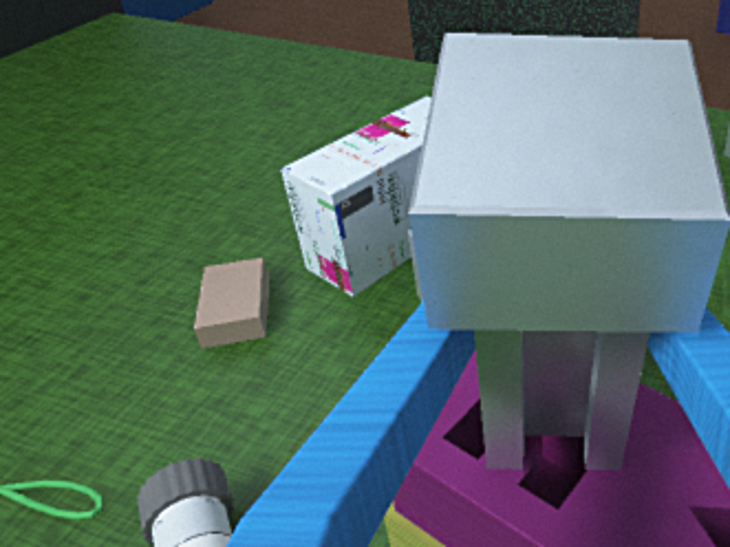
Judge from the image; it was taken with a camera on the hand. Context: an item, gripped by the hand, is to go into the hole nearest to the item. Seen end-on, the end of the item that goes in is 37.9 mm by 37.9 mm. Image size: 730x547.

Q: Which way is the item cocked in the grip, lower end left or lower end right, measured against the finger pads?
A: left
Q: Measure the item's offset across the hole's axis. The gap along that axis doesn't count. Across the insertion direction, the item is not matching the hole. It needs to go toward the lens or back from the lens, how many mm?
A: Toward the lens, 1.8 mm.
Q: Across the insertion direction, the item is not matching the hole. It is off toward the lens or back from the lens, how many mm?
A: Back from the lens, 1.8 mm.
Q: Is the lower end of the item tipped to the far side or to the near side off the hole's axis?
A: far side
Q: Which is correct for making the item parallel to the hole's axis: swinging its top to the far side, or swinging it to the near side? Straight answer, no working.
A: far side
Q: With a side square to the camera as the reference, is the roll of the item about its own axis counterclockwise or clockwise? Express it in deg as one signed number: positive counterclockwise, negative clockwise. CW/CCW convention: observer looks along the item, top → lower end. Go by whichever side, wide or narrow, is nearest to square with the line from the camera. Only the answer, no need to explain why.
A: 3
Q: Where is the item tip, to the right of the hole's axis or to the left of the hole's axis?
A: right
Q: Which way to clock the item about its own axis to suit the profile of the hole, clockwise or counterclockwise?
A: clockwise
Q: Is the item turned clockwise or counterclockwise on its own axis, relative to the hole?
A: counterclockwise
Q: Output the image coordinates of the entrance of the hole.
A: (540, 422)
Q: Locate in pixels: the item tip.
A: (554, 408)
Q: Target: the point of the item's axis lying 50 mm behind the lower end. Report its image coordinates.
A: (559, 309)
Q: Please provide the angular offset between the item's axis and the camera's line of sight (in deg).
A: 29 deg
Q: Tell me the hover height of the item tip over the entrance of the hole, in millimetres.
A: 4.0 mm
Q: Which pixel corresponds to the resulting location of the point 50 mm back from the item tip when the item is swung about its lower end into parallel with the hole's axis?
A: (554, 283)
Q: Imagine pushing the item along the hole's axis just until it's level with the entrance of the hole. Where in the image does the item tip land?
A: (554, 417)
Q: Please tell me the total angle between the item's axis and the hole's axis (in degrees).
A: 11 deg
